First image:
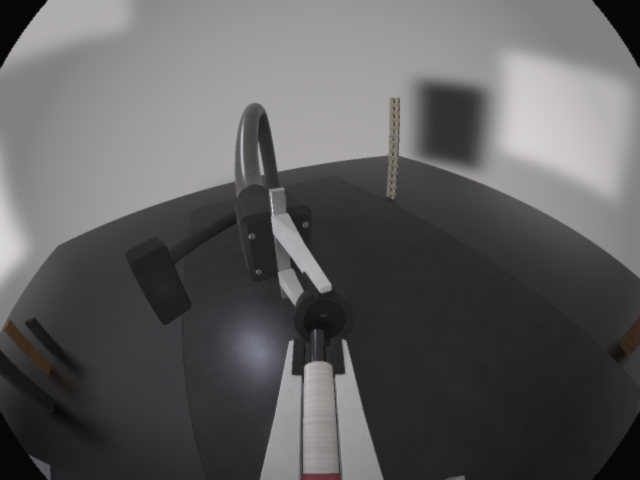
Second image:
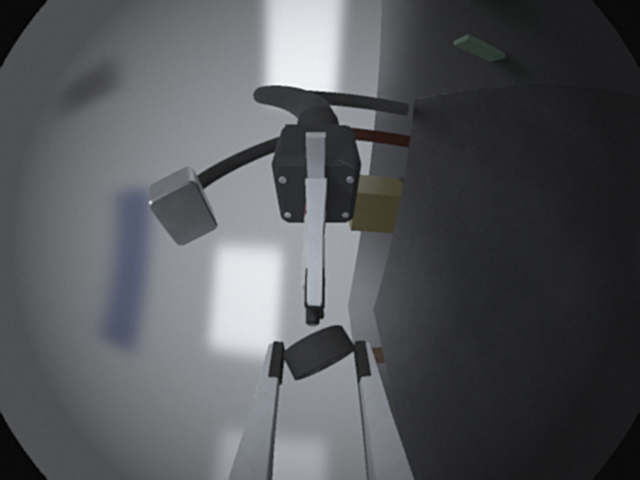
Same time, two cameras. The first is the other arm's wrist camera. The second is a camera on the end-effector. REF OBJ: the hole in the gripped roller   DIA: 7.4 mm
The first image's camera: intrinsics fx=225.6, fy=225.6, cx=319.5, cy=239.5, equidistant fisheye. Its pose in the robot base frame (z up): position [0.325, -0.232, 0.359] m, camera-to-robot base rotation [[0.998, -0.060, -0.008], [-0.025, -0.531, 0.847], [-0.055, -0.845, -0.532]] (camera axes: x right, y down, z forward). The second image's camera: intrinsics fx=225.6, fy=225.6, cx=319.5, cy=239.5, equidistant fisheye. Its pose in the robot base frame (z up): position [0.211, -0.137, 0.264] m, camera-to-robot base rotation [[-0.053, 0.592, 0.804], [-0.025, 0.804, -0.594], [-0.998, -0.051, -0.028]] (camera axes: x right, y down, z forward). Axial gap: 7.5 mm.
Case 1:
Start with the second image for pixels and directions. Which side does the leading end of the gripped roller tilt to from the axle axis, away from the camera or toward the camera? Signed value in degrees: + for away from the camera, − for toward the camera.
3
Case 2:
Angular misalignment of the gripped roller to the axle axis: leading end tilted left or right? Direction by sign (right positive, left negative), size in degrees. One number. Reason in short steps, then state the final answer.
Leading end at [312, 341]
10 mm back along its center line: [322, 358]
If it were straight, that would be at [312, 361]
The difference has a component of 9.9 px right
At about 2.1 px/mm, that's 9.9 / 2.1 = 4.7 mm
Its rear end leans asin(4.7 / 10) = 28° that way, so its leading end points left
Answer: -28
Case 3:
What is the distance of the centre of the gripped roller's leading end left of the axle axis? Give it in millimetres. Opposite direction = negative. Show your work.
Leading end at [312, 341], axle at [312, 325]
Gap along the axis ≈ 7.5 mm
Pushed straight on, it lands at [312, 327]
Its miss has a component of 0.3 px right
Scale that way ≈ 2.03 px/mm
Offset = 0.3 / 2.03 = 0.1 mm
Answer: -0.1
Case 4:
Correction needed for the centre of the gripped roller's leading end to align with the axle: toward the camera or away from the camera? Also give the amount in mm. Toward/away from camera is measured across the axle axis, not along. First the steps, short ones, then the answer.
The second image: leading end at [312, 341], axle at [312, 325]
The first image: leading end at [324, 320], axle at [317, 331]
Let g be the gap along the axis, d the offset away from the second image's camera, and s the offset to the right in the second image
s ≈ 0.2 mm
In the second image it looks 8.2 mm out along the axis: 0.97 g + 0.25 d = 8.2
In the first image it looks 3.8 mm across the axis (right is positive): 1.0 d + 0.03 s = 3.8
Solving: g = 7.5 mm, d = 3.8 mm
Answer: toward, 3.8 mm
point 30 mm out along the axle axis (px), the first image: [316, 291]
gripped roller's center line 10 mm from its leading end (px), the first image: [323, 313]
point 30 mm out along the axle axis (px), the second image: [311, 386]
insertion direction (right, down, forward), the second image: [0.00, -0.81, 0.59]
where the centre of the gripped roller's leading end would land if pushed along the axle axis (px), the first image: [325, 331]
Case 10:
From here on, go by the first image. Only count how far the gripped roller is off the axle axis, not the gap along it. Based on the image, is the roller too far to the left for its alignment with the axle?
No
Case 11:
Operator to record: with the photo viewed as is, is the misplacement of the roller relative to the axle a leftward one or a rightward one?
Rightward
